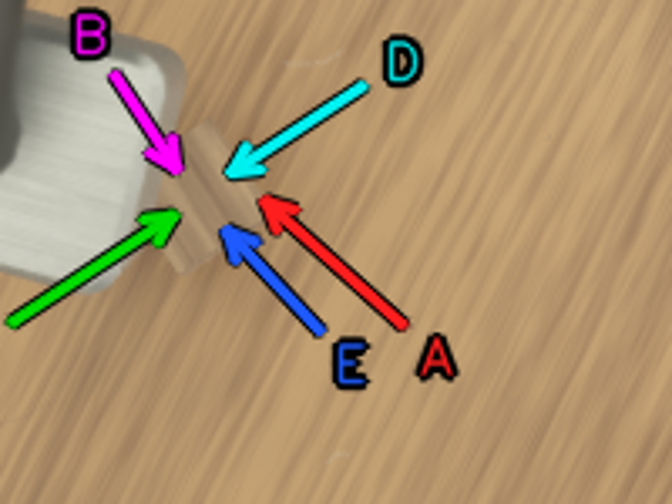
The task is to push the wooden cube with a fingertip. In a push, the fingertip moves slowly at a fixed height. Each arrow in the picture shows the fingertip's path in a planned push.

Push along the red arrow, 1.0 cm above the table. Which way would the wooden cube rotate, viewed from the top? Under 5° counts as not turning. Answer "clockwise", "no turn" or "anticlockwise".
anticlockwise
